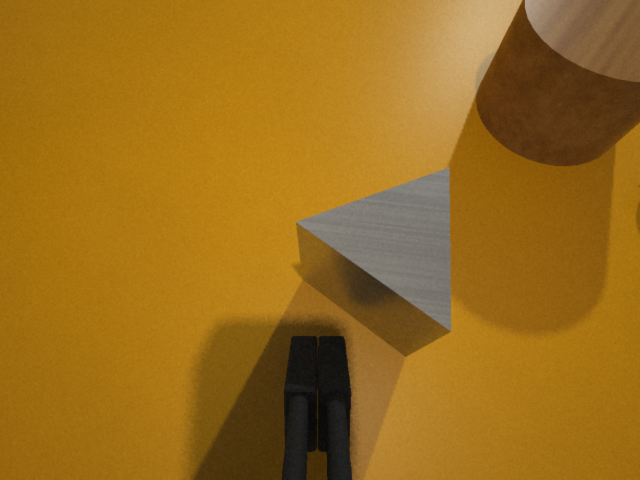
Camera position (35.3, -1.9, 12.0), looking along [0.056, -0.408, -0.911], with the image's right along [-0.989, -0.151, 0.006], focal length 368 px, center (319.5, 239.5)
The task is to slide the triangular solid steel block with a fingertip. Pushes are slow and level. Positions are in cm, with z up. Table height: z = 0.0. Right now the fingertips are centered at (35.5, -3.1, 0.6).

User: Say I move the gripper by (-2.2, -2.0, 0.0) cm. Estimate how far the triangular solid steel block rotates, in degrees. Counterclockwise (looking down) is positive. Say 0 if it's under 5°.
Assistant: 38
